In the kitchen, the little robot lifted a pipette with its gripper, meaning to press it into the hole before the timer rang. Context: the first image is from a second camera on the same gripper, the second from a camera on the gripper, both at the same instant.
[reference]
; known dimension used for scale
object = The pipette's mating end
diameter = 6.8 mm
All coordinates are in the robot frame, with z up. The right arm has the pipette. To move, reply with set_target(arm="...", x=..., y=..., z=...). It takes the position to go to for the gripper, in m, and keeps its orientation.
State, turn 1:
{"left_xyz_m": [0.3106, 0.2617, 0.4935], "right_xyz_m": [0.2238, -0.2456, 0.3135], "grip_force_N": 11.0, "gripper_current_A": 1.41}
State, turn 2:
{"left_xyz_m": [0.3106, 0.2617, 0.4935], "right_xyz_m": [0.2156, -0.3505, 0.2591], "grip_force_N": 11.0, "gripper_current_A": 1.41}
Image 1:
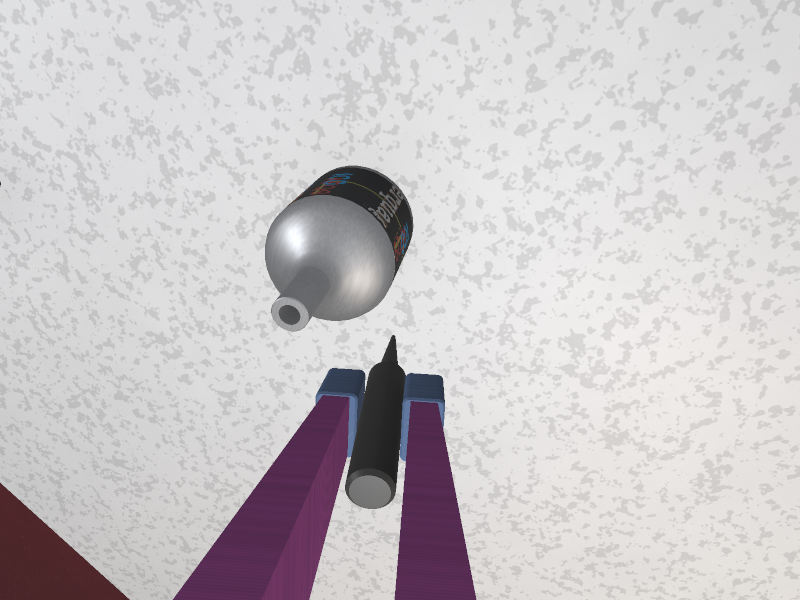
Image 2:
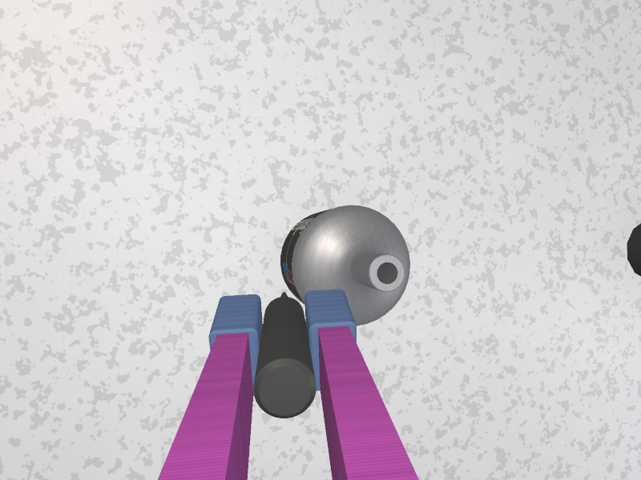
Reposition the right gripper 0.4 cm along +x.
set_target(arm="right", x=0.2196, y=-0.3505, z=0.2591)
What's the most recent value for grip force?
11.0 N
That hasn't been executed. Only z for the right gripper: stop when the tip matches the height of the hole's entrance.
set_target(arm="right", x=0.2156, y=-0.3505, z=0.2482)
